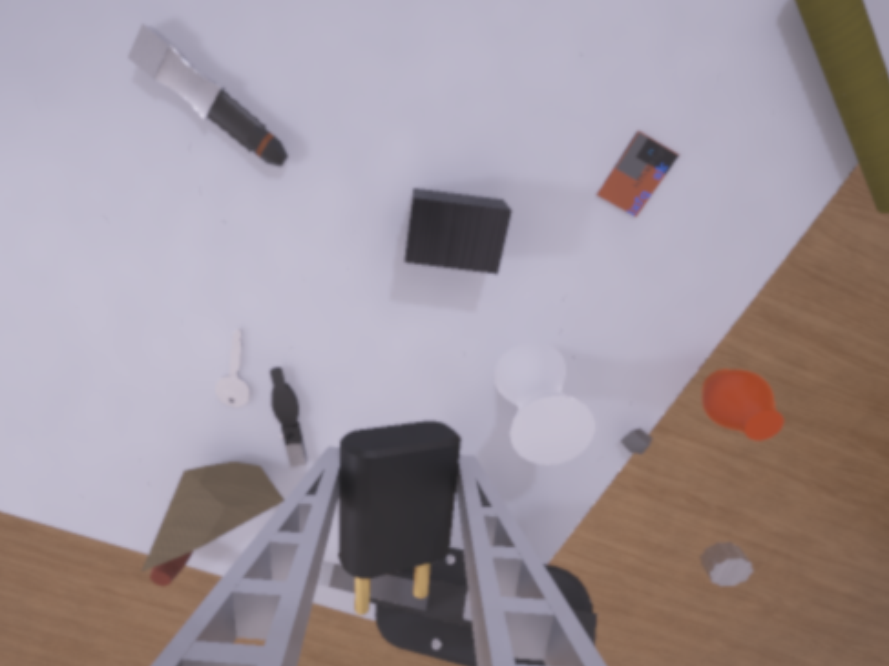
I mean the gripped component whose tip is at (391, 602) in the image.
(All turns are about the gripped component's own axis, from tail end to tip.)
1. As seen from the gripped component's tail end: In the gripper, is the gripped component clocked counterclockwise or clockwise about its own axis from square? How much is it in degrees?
27° counterclockwise
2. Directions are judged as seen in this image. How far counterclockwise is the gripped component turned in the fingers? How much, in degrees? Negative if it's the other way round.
27
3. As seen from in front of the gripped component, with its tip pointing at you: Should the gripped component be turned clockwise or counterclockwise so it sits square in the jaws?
Counterclockwise
